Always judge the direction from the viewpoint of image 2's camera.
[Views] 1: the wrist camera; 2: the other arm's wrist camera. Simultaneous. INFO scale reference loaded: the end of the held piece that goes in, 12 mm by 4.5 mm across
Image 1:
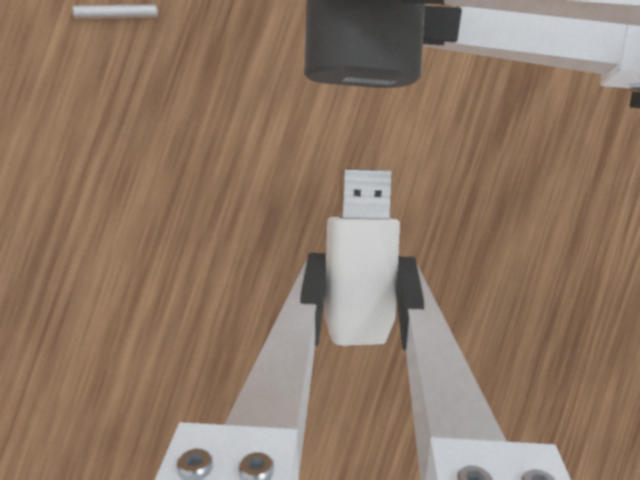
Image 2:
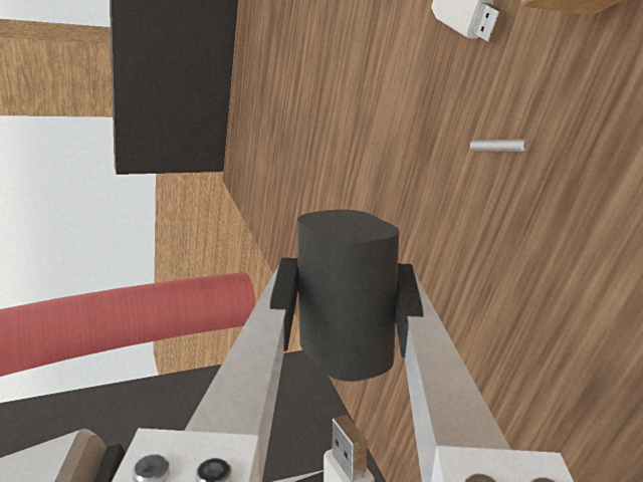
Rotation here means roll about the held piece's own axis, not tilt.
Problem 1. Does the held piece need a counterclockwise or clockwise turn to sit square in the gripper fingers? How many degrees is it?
clockwise, 17°
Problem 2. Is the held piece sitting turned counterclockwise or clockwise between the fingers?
counterclockwise
